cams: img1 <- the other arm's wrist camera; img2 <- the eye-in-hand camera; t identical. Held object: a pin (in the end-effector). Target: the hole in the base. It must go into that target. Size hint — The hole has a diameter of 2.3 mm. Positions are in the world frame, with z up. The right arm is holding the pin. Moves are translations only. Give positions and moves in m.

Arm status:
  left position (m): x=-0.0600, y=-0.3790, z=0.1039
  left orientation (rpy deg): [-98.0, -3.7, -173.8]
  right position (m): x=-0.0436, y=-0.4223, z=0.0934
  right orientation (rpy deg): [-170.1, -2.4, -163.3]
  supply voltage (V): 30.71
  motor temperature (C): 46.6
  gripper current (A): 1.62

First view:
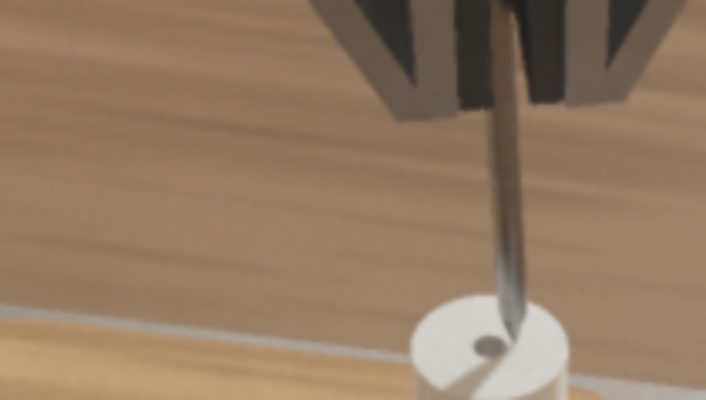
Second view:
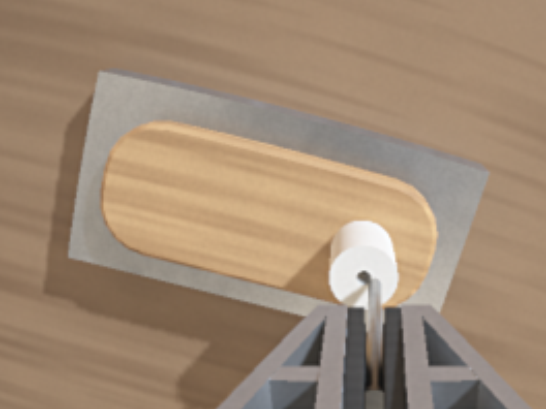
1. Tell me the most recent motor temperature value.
46.6 C
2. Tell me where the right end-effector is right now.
x=-0.0436, y=-0.4223, z=0.0934
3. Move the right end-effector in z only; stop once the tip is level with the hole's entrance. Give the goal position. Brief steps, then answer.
Now at x=-0.0436, y=-0.4223, z=0.0934
Move by x=0.0000, y=0.0000, z=-0.0002
x: -0.0436 + 0.0000 = -0.0436
y: -0.4223 + 0.0000 = -0.4223
z: 0.0934 - 0.0002 = 0.0932
Answer: x=-0.0436, y=-0.4223, z=0.0932
